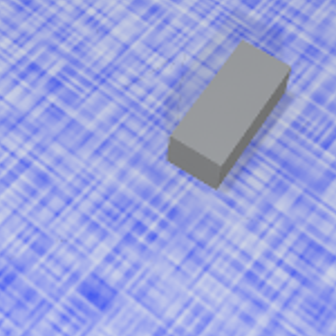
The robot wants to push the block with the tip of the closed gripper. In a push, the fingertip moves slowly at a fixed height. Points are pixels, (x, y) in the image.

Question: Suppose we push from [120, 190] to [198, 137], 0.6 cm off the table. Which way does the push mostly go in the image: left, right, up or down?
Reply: right

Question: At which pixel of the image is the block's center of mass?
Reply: [229, 113]

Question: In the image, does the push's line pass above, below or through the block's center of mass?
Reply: Through it

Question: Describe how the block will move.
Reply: It slides along with almost no turn.
